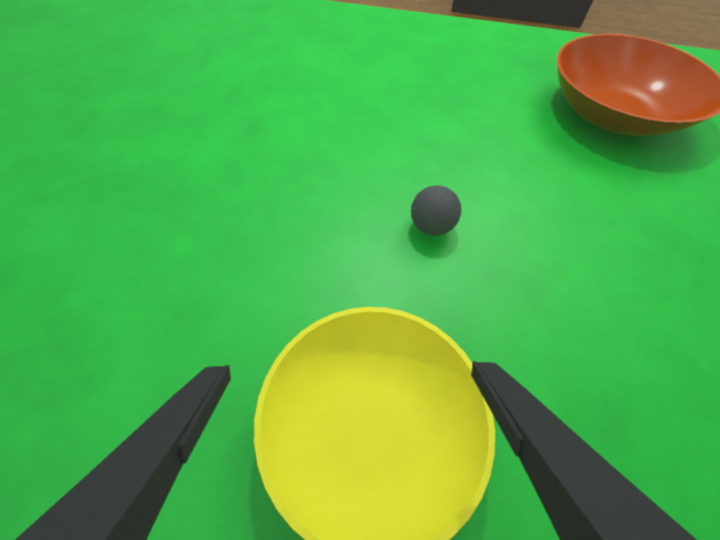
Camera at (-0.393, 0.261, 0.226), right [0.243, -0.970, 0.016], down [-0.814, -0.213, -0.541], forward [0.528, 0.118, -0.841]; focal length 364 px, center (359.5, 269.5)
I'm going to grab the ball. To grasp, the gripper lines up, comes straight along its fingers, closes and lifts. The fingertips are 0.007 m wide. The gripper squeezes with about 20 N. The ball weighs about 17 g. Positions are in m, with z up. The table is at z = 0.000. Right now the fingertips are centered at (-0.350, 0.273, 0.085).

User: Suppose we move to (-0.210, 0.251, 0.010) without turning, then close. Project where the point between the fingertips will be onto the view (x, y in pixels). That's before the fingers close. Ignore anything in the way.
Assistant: (426, 230)

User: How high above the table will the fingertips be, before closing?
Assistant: 0.010 m

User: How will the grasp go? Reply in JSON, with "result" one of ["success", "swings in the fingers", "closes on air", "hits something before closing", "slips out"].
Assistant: {"result": "slips out"}

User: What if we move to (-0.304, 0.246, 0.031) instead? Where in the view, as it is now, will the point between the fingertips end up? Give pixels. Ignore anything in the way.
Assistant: (417, 334)

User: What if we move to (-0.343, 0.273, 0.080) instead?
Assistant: (356, 358)

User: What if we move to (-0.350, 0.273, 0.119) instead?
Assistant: (351, 336)

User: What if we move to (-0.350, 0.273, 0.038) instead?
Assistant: (352, 399)

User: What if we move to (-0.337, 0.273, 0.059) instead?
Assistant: (359, 359)

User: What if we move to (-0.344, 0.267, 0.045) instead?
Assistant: (366, 385)

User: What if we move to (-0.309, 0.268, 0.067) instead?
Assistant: (382, 302)

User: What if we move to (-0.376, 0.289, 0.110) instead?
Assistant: (276, 413)
